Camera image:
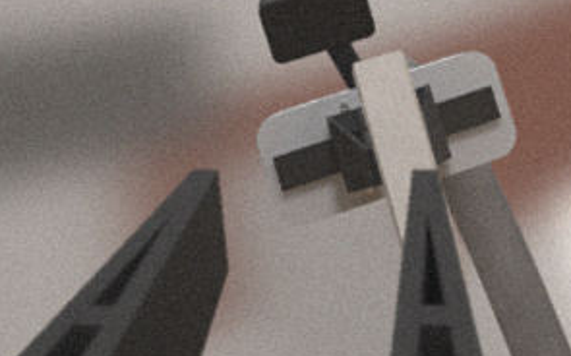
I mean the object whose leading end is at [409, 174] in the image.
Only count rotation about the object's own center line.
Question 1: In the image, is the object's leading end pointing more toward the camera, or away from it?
toward

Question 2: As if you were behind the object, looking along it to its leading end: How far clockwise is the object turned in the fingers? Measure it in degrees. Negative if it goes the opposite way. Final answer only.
-1

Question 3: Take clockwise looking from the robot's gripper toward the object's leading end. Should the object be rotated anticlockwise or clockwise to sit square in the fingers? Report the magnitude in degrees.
clockwise, 1°
